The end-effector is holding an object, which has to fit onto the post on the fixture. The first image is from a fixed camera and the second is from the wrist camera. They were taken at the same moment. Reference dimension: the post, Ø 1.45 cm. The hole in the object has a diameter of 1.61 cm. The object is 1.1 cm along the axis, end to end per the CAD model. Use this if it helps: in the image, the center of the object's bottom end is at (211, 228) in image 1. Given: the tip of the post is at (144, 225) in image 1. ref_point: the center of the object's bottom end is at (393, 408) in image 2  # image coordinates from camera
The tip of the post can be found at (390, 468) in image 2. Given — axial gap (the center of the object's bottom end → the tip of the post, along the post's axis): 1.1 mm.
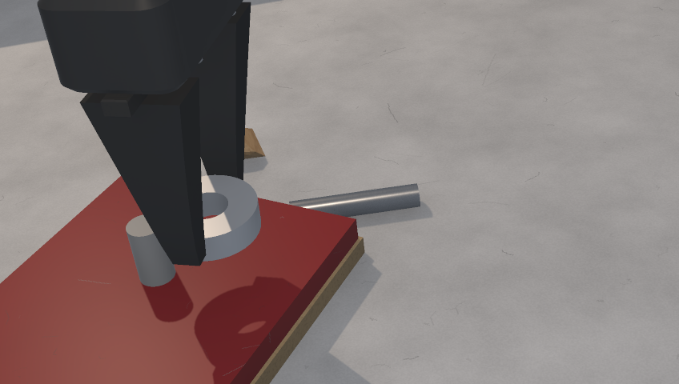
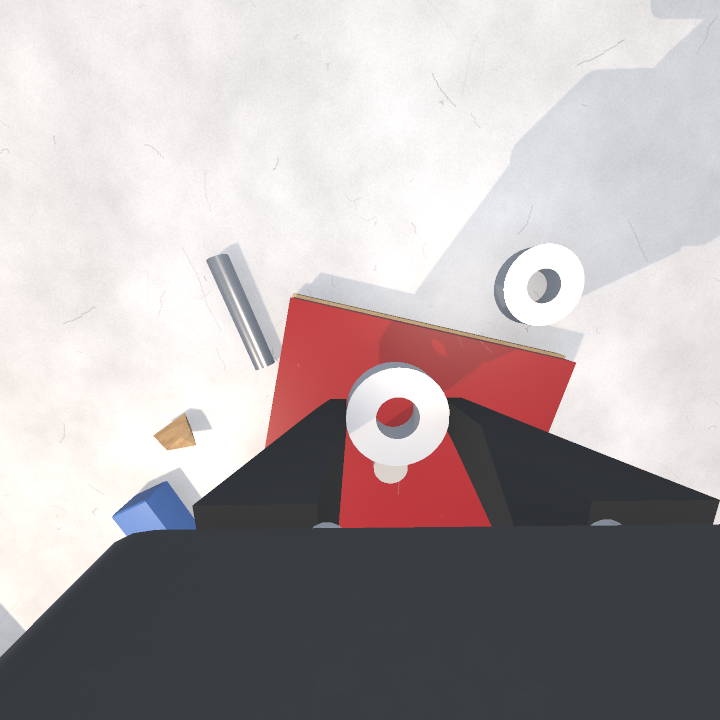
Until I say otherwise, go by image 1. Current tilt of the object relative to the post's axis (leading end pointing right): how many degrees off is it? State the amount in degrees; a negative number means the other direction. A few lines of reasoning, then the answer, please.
Leading end at (211, 228)
10 mm back along its center line: (207, 207)
If it were straight, that would be at (206, 207)
The difference has a component of 0.5 px right
At about 2.72 px/mm, that's 0.5 / 2.72 = 0.2 mm
Its tail end leans asin(0.2 / 10) = 1° that way, so its leading end points left
Answer: -1

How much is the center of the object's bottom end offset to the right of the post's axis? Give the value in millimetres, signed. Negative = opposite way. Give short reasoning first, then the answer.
Leading end at (211, 228), post at (144, 225)
Gap along the axis ≈ 1.1 mm
Pushed straight on, it lands at (211, 230)
Its miss has a component of 64.0 px right
Scale that way ≈ 2.66 px/mm
Offset = 64.0 / 2.66 = 24.1 mm
Answer: 24.1

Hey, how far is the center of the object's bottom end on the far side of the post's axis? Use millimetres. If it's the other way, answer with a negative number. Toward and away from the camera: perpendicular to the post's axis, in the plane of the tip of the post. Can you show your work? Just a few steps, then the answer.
Image 1: leading end at (211, 228), post at (144, 225)
Image 2: leading end at (393, 408), post at (390, 468)
Let g be the gap along the axis, d the offset away from image 1's camera, and s the offset to the right in image 1
s ≈ 24.0 mm
In image 1 it looks -7.6 mm out along the axis: 0.82 g + 0.57 d - 0.02 s = -7.6
In image 2 it looks 5.1 mm across the axis (right is positive): -0.94 d - 0.34 s = 5.1
Solving: g = 1.1 mm, d = -14.1 mm
Answer: -14.1

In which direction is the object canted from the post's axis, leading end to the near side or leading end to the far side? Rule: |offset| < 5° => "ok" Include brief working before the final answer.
If it were straight, the object would be seen about 54° from end-on
It's seen about 52° from end-on
Its tail end leans 54 - 52 = 2° to the near side, so its leading end points to the far side
Answer: ok

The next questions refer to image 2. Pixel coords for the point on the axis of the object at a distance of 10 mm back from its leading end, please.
(397, 417)

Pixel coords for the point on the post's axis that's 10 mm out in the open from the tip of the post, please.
(393, 483)

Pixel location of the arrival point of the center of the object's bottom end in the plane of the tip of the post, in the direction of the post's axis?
(393, 407)

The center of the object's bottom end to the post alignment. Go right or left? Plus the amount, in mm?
Left, 6.3 mm

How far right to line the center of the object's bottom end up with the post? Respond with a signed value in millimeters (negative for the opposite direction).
-6.3

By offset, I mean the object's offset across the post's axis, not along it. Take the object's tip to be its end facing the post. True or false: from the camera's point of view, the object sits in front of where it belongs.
True

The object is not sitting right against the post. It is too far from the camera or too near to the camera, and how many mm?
Too near to the camera, by 27.2 mm.
